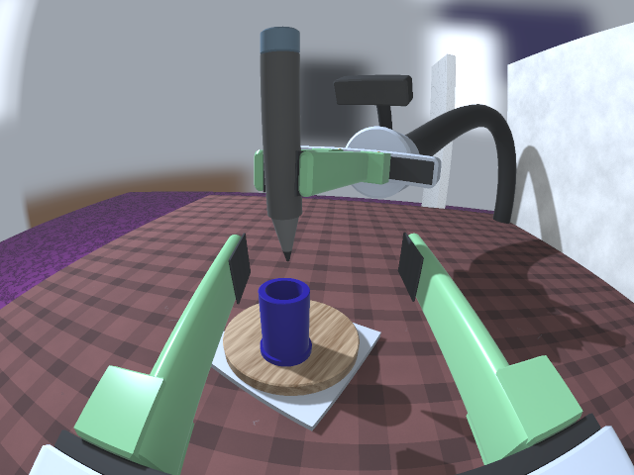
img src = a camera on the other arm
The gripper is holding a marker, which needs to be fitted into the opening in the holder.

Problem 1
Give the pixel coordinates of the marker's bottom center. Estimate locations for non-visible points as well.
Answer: (288, 260)
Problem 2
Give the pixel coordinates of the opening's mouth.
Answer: (284, 289)
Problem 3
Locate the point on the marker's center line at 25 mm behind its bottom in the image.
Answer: (285, 219)
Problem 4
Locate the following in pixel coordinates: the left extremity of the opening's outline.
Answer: (265, 289)
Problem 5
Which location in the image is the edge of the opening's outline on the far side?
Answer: (284, 280)
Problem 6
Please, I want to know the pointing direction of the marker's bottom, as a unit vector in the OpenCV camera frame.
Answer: [0.00, 0.89, 0.46]
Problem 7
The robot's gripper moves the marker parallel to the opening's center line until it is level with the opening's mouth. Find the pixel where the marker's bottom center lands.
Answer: (288, 286)
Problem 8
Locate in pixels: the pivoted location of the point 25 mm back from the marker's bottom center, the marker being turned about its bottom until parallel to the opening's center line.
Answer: (288, 217)
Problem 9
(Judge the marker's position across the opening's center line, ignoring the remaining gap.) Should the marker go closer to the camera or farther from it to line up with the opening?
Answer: Closer
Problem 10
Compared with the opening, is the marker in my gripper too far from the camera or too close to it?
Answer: It's too far from the camera.
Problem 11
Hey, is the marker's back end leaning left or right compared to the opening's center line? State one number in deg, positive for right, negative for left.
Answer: -3
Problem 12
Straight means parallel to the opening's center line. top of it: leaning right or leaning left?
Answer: left
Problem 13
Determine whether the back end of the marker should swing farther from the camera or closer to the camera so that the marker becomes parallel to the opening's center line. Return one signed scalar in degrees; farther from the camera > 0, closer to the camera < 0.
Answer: 8
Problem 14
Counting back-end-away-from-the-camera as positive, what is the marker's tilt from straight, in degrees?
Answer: -8 degrees
